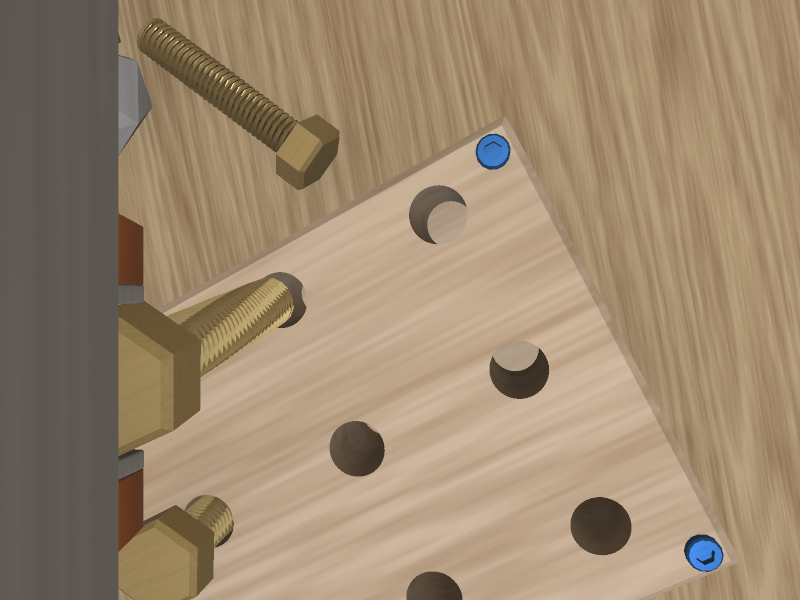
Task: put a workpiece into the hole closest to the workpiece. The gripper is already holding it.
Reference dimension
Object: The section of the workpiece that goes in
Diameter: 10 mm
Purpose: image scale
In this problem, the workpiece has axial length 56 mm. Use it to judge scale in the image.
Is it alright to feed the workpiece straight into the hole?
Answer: Not yet. Swing the workpiece's tail end 6.6° toward the top of the picture, pivoting on its tip. Then slide it straight in.
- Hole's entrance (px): (280, 300)
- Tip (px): (270, 301)
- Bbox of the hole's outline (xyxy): [253, 272, 307, 328]
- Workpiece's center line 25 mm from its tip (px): (217, 329)
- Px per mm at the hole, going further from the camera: 4.7
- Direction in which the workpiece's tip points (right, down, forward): [0.14, -0.17, 0.97]
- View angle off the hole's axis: 19.1°
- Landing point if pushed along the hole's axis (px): (280, 300)
